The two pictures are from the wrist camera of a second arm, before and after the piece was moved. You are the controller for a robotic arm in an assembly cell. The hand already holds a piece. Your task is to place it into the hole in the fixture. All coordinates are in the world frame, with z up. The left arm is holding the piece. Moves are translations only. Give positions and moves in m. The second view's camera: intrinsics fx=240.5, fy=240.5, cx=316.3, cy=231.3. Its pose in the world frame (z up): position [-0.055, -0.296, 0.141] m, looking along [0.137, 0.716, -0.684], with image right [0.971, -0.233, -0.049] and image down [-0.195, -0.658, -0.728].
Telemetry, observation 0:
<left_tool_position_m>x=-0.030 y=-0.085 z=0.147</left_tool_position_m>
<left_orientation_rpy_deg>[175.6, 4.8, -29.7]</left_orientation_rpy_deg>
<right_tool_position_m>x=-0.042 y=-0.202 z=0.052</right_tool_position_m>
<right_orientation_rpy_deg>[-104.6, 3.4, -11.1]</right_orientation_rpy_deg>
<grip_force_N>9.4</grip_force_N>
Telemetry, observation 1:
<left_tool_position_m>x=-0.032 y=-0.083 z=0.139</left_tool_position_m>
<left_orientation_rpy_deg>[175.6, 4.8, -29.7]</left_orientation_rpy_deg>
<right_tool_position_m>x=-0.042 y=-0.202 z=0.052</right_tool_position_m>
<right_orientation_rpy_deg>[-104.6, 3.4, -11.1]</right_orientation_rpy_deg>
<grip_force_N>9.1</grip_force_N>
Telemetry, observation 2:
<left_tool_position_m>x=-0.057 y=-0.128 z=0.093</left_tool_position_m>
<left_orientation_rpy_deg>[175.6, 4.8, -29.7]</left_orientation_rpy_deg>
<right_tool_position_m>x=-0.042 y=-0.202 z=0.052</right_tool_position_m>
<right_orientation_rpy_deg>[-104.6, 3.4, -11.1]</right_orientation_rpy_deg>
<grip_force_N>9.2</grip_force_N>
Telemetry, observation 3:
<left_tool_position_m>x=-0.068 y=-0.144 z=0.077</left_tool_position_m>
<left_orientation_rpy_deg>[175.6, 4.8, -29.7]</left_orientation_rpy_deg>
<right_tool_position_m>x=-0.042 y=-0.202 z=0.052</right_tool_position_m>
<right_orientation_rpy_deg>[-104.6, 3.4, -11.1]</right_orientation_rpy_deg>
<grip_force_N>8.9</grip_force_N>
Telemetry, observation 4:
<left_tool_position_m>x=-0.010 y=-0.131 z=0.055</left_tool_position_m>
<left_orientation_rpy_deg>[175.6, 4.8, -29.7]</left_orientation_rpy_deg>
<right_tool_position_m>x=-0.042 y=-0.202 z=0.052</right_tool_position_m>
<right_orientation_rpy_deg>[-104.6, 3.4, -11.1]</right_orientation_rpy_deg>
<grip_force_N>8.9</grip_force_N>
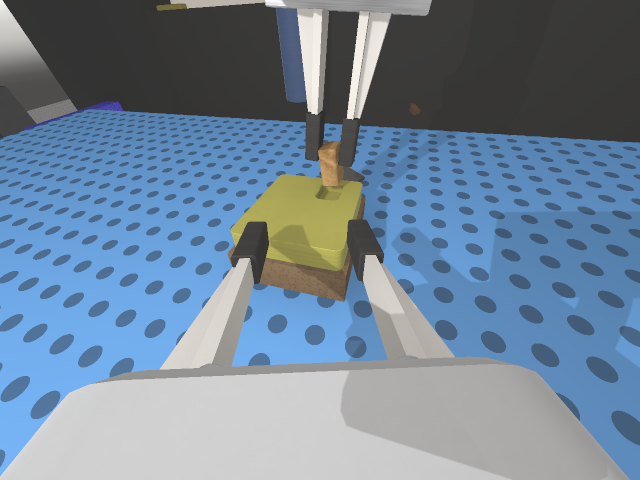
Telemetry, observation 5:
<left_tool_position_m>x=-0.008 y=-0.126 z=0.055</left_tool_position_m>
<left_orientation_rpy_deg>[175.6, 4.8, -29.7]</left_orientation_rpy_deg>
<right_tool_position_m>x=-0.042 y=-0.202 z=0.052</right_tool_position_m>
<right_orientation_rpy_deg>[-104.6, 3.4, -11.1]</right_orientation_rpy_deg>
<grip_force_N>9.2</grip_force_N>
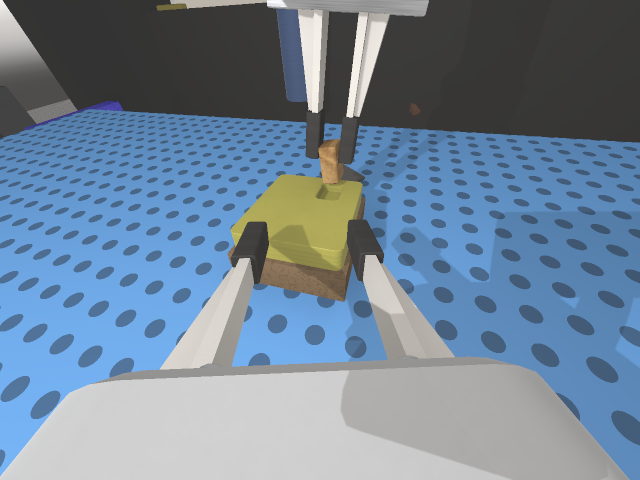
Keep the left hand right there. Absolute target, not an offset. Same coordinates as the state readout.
x=-0.008 y=-0.126 z=0.055
